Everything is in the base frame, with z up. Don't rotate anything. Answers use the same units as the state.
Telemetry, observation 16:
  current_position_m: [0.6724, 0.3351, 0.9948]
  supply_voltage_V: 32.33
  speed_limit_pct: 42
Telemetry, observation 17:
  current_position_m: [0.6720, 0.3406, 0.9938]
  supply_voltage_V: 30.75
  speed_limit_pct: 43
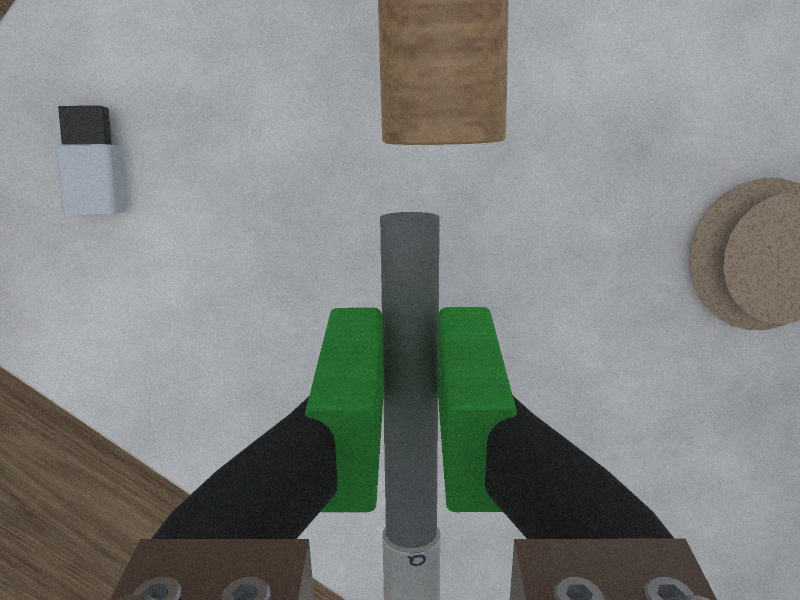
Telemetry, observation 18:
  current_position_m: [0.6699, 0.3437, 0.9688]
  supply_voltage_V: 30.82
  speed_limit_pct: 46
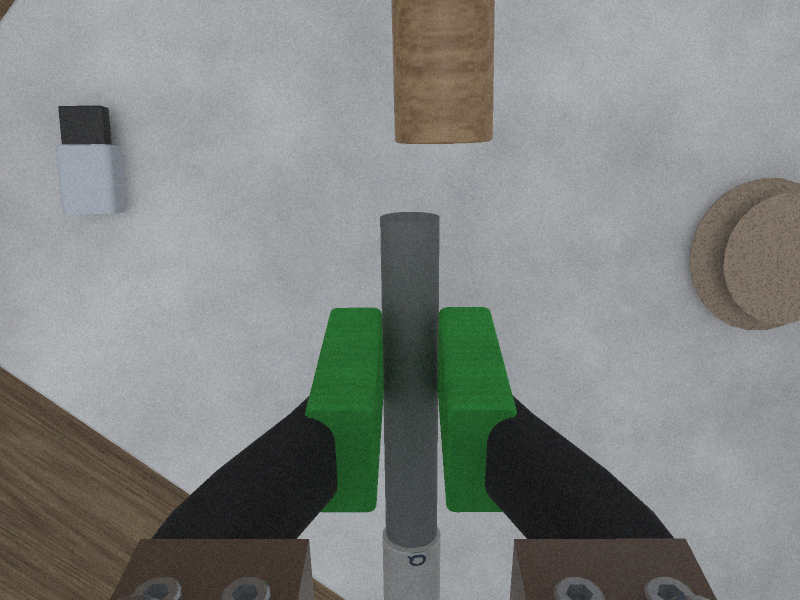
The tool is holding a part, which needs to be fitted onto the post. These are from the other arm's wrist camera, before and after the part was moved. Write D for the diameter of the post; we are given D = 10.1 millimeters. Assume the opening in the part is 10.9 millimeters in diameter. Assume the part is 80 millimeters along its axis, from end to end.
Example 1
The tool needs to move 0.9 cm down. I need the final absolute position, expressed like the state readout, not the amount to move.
[0.6699, 0.3437, 0.9598]

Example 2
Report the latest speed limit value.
46%
